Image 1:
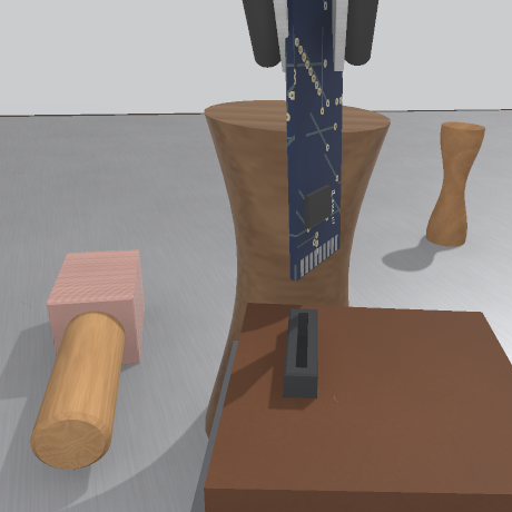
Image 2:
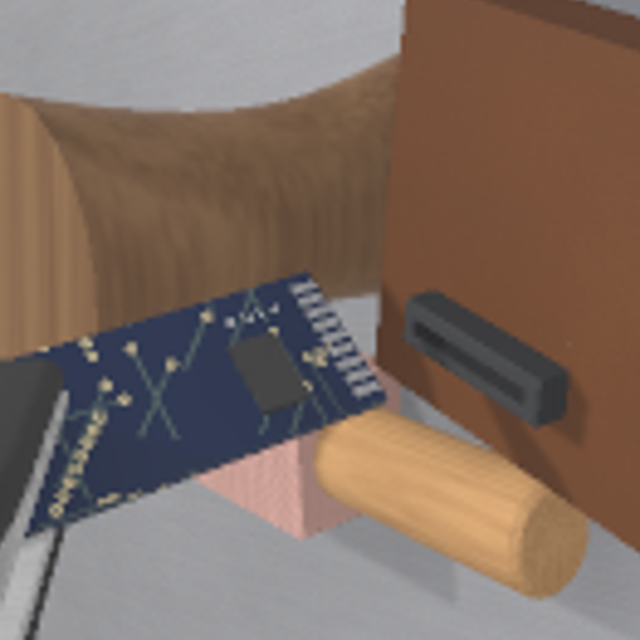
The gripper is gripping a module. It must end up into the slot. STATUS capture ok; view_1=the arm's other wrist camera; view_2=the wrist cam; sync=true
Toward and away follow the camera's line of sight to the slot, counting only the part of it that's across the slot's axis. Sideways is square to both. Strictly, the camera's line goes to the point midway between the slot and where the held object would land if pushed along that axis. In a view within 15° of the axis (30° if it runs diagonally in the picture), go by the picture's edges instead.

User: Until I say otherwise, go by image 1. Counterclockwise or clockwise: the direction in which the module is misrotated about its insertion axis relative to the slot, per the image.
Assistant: clockwise

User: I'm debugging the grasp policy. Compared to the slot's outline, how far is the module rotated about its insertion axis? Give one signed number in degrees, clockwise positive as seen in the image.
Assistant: 27°

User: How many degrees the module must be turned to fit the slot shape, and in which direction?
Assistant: 27° counterclockwise

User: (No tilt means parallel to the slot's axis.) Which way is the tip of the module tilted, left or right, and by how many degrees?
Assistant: Right, 3 degrees

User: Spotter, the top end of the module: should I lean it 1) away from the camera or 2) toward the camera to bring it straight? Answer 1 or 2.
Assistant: 2

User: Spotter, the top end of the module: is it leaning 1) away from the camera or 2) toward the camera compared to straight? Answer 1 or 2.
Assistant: 1

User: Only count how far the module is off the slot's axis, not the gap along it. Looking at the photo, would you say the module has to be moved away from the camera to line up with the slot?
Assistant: No

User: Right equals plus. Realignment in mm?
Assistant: -2 mm

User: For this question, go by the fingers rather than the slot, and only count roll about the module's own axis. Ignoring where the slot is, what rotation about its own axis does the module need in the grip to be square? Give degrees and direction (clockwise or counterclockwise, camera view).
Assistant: 27° counterclockwise

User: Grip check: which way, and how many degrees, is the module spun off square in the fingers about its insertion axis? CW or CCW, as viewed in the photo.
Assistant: CW 27°
